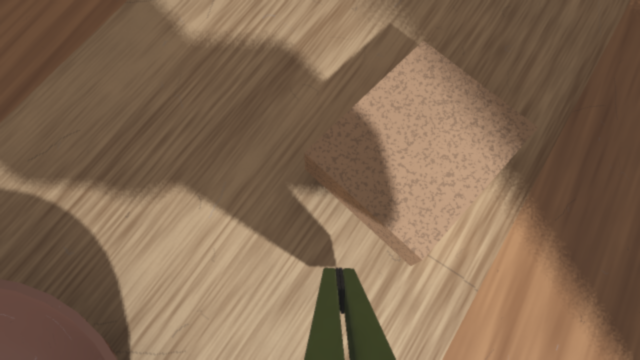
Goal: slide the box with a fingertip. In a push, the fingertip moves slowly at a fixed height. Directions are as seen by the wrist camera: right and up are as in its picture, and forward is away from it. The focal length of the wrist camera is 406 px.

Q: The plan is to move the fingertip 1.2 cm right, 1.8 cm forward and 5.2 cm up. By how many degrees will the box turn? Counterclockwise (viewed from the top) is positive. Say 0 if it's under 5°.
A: -18

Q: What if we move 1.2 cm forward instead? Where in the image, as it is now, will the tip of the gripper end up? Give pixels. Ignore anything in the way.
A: (337, 271)
